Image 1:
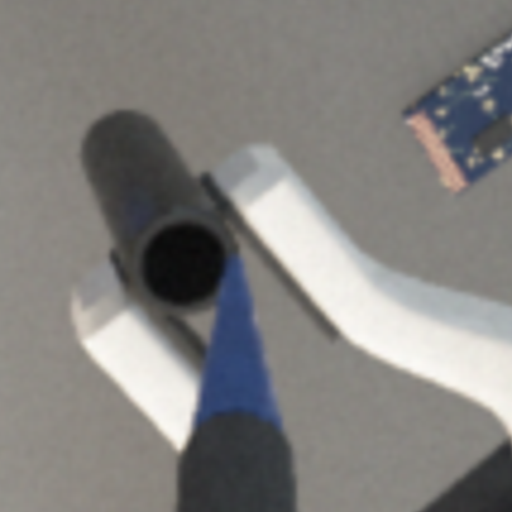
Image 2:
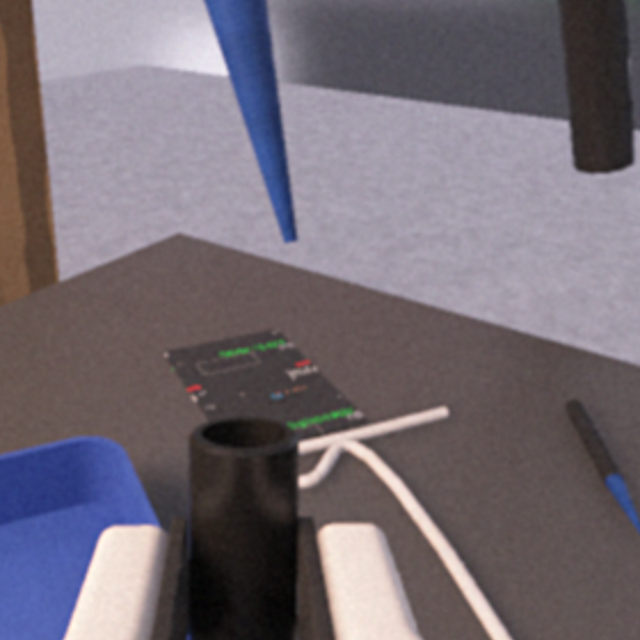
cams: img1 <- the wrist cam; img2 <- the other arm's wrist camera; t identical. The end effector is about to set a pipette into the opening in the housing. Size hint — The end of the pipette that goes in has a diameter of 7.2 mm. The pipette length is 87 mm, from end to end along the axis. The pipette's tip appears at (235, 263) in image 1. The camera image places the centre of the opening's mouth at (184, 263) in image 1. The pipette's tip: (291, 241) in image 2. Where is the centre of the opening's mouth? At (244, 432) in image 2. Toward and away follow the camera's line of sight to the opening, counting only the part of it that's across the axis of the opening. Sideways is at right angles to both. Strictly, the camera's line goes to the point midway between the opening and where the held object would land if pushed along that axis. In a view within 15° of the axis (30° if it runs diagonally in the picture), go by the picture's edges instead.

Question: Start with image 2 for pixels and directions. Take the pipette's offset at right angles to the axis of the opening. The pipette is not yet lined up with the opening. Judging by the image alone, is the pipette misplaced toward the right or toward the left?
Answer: Toward the right
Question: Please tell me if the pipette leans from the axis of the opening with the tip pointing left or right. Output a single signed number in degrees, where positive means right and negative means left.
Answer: 13.5
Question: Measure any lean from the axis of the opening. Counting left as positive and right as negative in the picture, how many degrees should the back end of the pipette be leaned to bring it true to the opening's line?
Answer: -13.5°
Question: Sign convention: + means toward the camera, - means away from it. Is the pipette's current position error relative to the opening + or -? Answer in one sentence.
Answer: The error is -.
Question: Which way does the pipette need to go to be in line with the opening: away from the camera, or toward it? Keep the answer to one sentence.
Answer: It needs to go toward the camera.
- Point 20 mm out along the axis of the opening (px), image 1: (221, 332)
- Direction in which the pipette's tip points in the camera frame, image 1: [0.00, -0.38, 0.92]
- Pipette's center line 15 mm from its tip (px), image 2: (258, 96)
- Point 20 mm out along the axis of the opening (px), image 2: (245, 234)
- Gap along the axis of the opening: 19 mm
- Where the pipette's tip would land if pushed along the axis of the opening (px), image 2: (289, 420)
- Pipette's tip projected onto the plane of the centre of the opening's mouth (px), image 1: (198, 205)
